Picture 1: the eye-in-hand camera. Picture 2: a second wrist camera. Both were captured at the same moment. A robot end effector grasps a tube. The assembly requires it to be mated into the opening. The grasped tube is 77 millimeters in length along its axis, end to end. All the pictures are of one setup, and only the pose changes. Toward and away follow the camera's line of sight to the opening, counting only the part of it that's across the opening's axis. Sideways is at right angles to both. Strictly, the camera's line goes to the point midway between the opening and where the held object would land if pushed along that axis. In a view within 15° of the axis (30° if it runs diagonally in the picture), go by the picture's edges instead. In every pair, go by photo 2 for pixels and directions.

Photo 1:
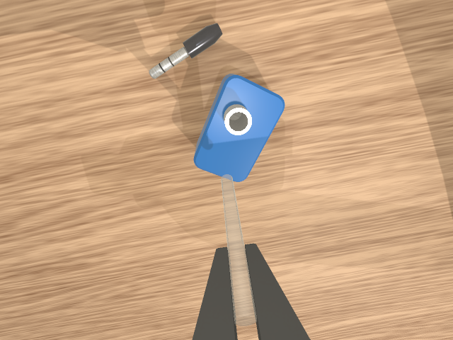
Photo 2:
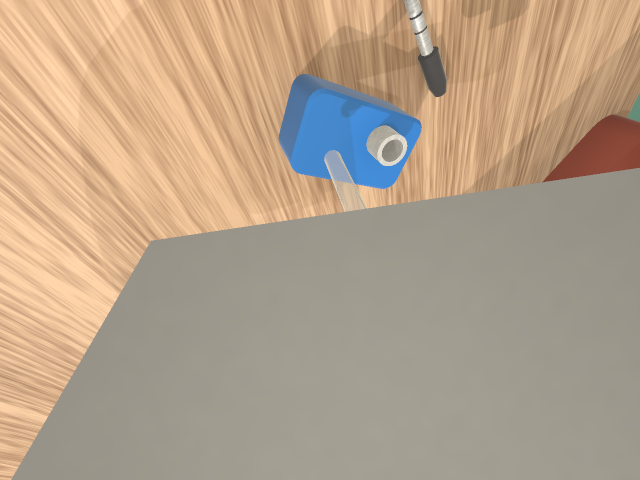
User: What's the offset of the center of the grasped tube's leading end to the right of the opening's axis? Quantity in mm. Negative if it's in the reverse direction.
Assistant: -20.9
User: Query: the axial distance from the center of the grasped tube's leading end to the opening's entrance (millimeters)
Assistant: 8.0 mm

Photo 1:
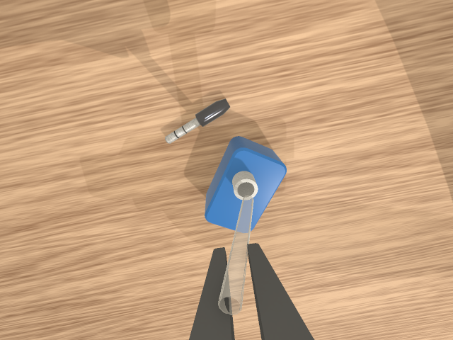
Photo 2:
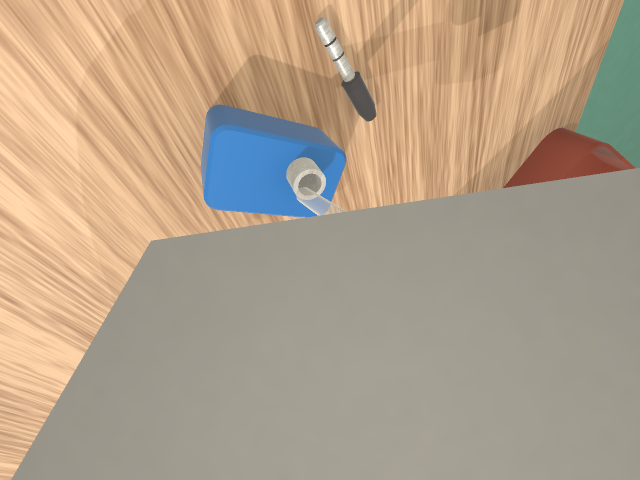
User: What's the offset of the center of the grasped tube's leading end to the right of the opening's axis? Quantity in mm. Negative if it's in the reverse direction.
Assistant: -4.8
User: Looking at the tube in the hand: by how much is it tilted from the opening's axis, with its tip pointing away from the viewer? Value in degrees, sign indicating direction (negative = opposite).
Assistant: +9
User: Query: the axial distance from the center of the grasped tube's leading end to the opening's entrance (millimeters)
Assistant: 5.3 mm

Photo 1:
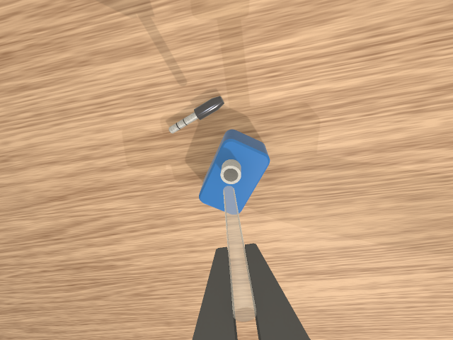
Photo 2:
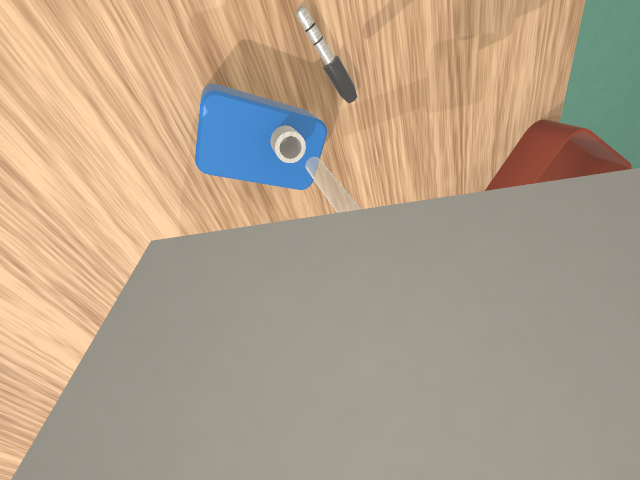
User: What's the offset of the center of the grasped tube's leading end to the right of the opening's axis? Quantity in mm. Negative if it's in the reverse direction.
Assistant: +3.4
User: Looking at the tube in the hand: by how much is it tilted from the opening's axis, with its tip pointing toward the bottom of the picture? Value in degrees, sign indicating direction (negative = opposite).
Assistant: -6
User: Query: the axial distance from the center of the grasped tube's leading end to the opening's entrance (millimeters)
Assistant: 29.4 mm

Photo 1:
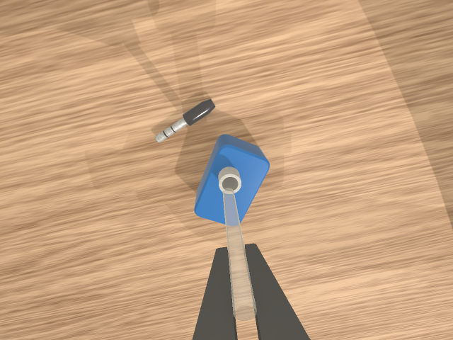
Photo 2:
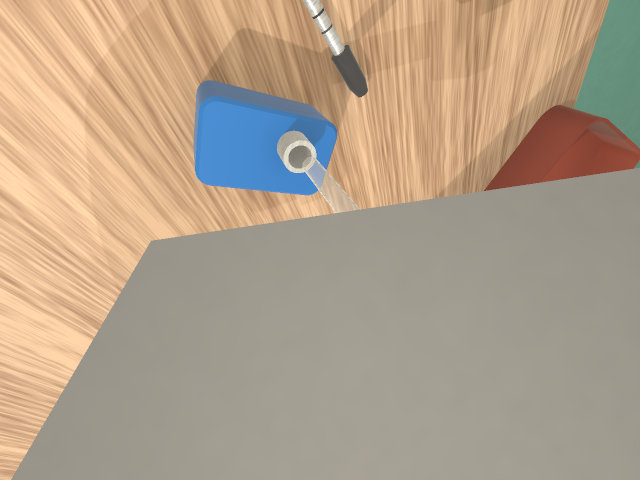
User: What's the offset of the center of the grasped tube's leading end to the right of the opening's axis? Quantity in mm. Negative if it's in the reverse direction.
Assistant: +0.7
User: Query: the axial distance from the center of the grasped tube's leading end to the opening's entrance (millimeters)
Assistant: 13.2 mm

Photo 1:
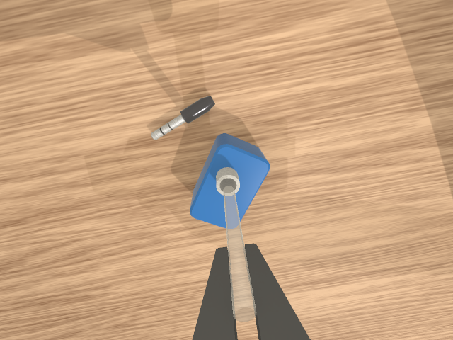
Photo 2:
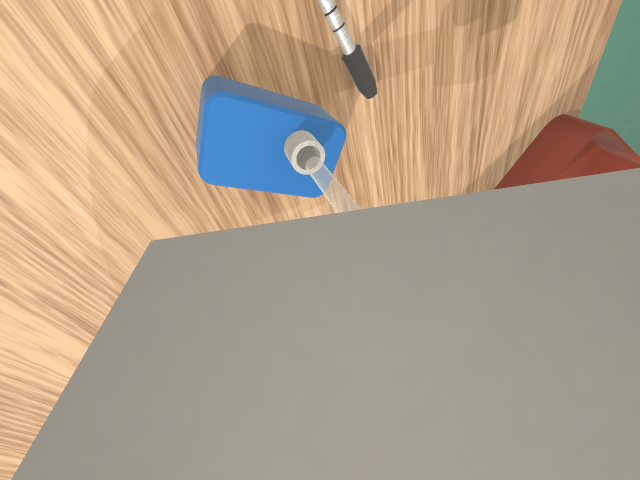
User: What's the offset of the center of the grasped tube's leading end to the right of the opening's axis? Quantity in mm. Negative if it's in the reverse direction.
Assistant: 0.0
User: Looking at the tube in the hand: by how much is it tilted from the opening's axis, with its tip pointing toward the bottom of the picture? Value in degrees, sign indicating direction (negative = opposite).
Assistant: 0
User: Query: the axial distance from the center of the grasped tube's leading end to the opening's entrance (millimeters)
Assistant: 7.0 mm
